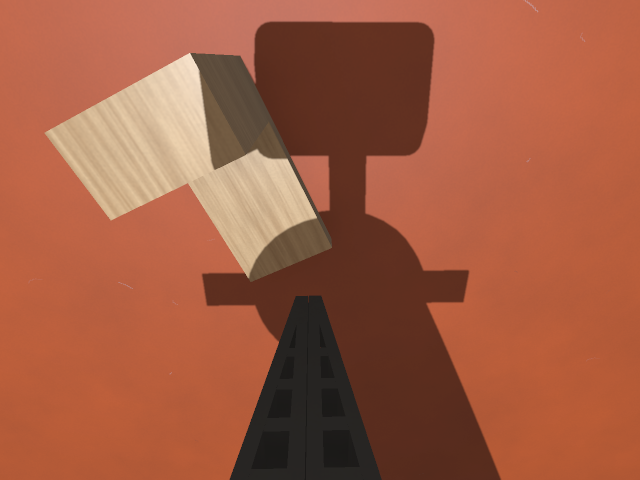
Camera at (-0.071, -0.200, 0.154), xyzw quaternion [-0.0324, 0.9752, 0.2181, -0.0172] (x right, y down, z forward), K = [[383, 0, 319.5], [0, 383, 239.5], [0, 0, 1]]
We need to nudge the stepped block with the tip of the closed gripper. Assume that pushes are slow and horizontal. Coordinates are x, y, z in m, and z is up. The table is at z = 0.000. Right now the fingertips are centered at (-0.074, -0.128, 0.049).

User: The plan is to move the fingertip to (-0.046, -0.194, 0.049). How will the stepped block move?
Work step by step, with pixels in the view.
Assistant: The push goes from (308, 302) to (212, 77).
In the view, it goes mostly up.
The center of mass is at (211, 150). Projected to the push's height, it's at (189, 170).
The push's line passes right of the center of mass.
Pushing up, right of the center of mass, turns it counterclockwise.
Answer: It slides, and turns counterclockwise by about 35° (seen from above).

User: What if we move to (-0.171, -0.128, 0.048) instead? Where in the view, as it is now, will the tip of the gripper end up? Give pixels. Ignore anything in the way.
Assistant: (591, 313)
